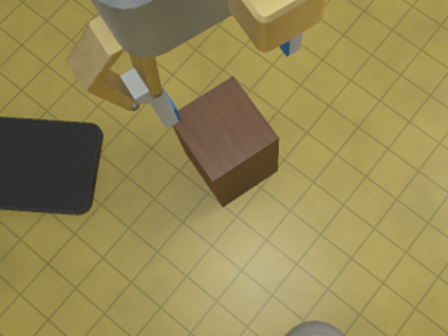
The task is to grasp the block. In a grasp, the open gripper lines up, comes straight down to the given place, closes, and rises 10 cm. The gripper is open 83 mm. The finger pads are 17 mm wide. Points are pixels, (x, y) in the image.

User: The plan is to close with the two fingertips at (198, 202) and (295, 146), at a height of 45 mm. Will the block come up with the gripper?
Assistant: Yes
